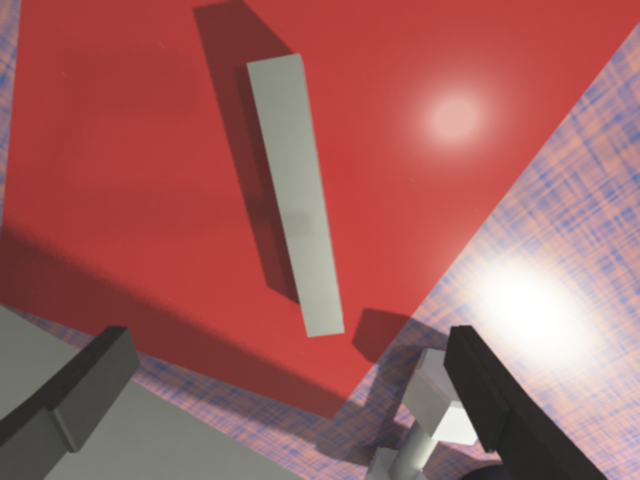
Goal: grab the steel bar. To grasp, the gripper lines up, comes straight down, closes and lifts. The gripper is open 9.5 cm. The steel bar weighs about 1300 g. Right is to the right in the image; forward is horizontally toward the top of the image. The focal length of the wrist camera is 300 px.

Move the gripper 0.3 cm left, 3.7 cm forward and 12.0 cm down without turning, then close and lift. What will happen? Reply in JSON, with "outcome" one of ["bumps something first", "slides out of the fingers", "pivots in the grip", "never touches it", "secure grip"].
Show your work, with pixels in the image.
Open fingertips: (225, 161) and (377, 160)
Their height above the table: 1.9 cm
Way in: clear.
The fingers overlap it by 1.3 cm from their tips.
Width at the pads: 2.9 cm
Once gripped, the pads press on it about 5° from head-on.
Weight: about 1300 g
Center of mass: (305, 214), 3.7 cm horizontally from the middle of where it's gripped
That's more twist than the pads can resist.
Answer: {"outcome": "pivots in the grip"}
